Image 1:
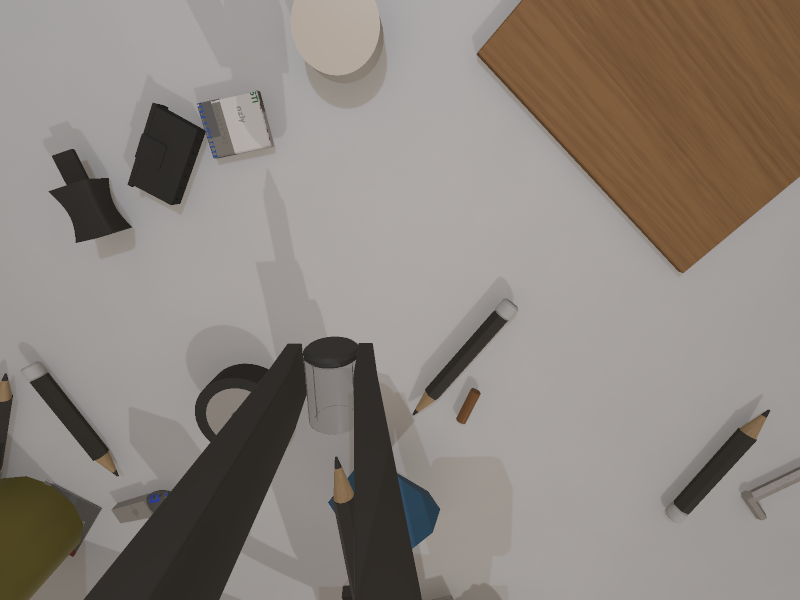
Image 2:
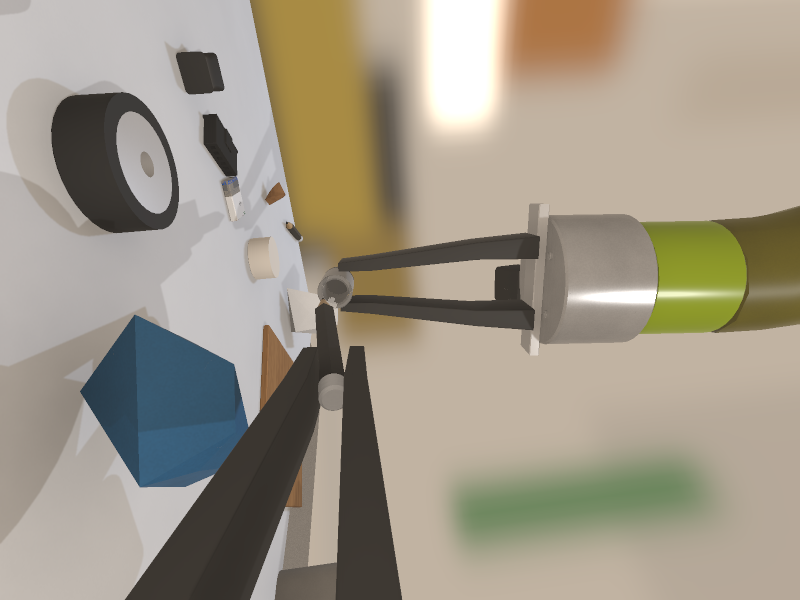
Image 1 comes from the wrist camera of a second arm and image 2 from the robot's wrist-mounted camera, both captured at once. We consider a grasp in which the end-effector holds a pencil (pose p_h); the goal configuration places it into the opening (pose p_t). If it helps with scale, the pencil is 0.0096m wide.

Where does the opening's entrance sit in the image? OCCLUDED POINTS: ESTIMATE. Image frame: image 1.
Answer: (336, 418)
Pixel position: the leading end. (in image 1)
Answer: (336, 457)
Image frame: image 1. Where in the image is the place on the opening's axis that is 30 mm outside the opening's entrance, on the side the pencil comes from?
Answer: (340, 483)
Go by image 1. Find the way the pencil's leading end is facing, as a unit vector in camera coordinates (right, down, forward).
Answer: [-0.14, -0.97, -0.20]
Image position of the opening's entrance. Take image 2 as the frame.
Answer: (334, 292)
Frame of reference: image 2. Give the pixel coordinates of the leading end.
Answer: (323, 298)
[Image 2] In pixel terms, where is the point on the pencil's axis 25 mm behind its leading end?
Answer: (325, 319)
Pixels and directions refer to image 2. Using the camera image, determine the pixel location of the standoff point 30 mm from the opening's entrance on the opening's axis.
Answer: (329, 306)
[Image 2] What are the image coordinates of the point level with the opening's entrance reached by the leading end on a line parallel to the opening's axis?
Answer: (327, 289)
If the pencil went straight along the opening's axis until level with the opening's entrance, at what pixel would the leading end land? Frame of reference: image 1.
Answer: (333, 411)
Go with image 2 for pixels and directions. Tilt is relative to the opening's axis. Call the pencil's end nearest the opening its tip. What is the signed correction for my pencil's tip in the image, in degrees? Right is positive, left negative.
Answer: 8°
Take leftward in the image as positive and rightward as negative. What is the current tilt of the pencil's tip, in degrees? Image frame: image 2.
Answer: 8°
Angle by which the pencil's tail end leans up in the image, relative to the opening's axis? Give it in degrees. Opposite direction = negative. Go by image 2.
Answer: -8
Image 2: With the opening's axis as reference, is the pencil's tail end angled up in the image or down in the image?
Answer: down
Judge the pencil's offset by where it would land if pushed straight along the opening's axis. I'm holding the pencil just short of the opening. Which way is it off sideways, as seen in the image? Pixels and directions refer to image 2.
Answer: Left.
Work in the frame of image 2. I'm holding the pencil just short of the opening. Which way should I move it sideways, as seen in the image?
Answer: Right.
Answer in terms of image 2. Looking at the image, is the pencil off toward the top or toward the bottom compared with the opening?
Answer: It's off toward the top of the image.
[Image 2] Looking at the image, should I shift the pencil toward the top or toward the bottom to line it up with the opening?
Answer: Shift it toward the bottom of the image.
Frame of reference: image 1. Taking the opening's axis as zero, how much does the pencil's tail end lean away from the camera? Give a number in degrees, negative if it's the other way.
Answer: -9
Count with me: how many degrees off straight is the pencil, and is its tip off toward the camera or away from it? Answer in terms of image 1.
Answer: 9 degrees, away from the camera.
